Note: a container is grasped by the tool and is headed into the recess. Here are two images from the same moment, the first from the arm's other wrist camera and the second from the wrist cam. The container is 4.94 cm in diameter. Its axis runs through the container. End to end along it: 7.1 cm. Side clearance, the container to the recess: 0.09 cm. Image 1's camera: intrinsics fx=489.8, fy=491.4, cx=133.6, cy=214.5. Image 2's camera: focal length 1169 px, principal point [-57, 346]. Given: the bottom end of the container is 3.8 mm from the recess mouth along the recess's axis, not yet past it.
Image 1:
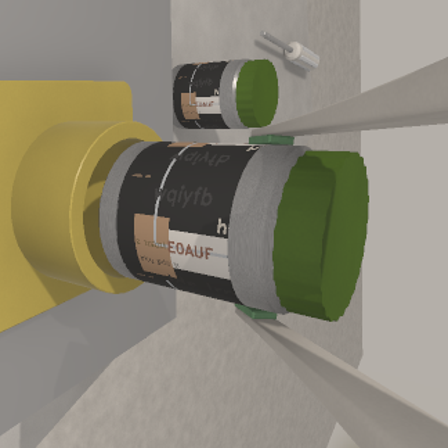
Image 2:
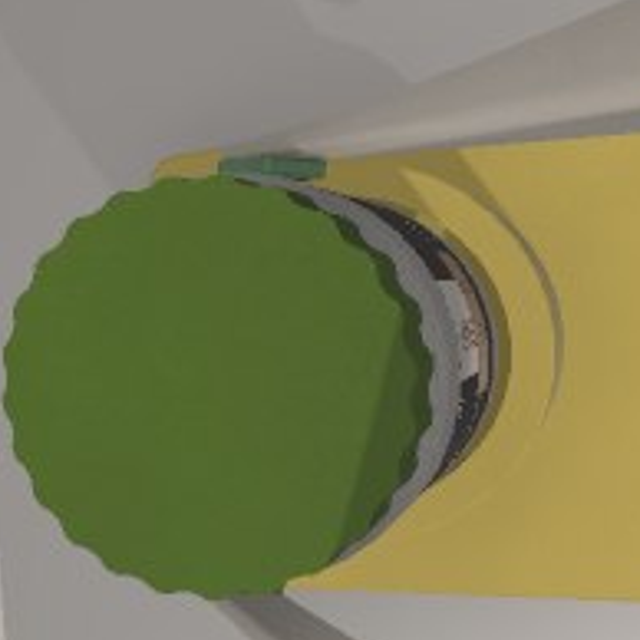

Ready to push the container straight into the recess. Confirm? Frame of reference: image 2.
Yes. It's lined up and straight, so guide it straight in.
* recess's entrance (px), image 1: [131, 208]
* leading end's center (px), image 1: [140, 209]
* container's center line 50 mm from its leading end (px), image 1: [272, 227]
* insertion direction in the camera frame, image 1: [-0.79, -0.11, 0.60]
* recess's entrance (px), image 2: [339, 352]
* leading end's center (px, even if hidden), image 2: [332, 353]
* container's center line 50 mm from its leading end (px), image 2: [245, 374]
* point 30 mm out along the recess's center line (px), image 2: [295, 363]
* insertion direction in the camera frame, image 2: [0.51, -0.05, 0.86]
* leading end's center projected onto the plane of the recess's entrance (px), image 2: [337, 352]
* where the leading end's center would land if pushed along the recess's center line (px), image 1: [132, 208]
